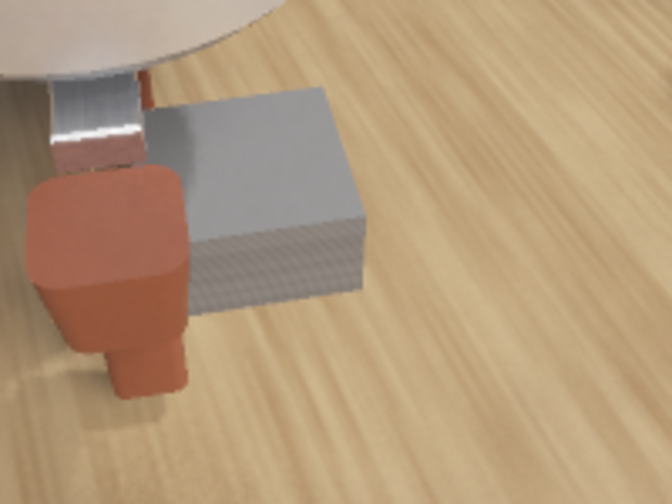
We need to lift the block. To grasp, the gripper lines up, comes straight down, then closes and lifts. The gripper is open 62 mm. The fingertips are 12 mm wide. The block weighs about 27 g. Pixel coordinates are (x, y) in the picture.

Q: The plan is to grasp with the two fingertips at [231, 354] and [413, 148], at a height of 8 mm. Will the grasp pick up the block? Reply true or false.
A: false
